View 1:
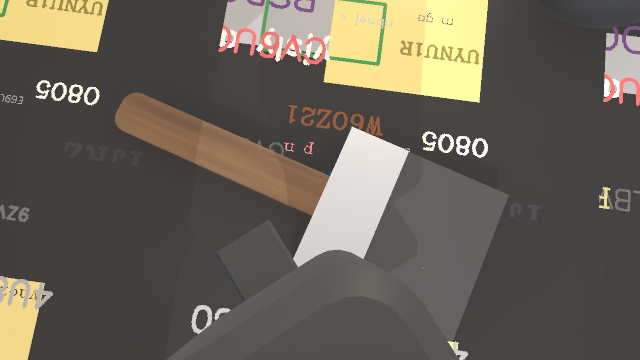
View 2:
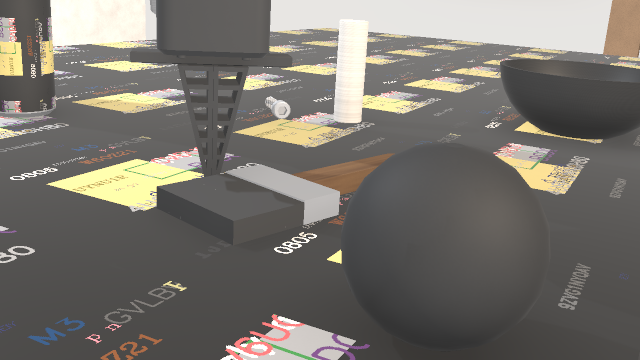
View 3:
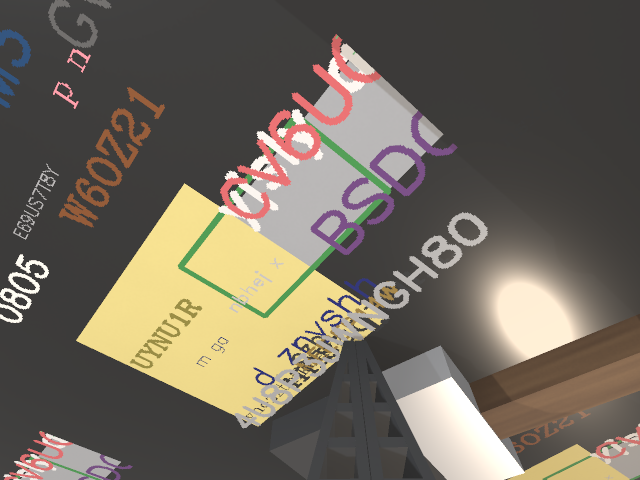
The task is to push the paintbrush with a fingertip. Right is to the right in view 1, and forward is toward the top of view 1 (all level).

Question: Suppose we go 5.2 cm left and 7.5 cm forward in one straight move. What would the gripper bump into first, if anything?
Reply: The paintbrush
